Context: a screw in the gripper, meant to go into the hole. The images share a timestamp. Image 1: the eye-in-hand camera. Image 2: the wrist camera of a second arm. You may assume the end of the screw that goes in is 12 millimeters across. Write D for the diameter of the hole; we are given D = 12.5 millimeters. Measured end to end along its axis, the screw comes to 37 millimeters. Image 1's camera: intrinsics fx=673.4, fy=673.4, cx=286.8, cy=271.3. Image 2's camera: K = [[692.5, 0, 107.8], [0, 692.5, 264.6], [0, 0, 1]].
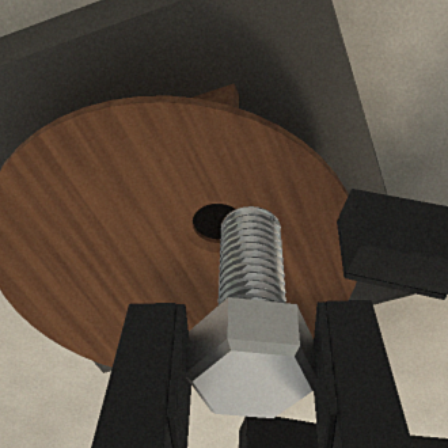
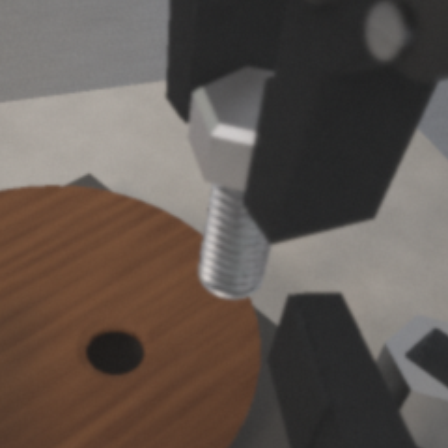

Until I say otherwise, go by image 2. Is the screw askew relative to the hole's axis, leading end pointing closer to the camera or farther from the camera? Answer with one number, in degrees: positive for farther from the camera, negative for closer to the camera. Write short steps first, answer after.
Leading end at [229, 276]
10 mm back along its center line: [237, 237]
If it were straight, that would be at [237, 237]
The difference has a component of 0.0 px farther from the camera
At about 3.99 px/mm, that's 0.0 / 3.99 = 0.0 mm
Its rear end leans asin(0.0 / 10) = 0° that way
=> 0
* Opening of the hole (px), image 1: [218, 227]
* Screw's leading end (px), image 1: [250, 228]
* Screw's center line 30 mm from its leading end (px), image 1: [252, 348]
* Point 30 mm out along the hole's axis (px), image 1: [214, 322]
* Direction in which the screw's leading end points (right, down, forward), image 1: [-0.05, -0.70, 0.71]
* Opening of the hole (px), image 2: [115, 346]
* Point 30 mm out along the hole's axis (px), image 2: [117, 244]
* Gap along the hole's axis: 22.8 mm
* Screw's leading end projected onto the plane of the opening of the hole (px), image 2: [215, 351]
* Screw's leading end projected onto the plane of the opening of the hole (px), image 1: [249, 160]
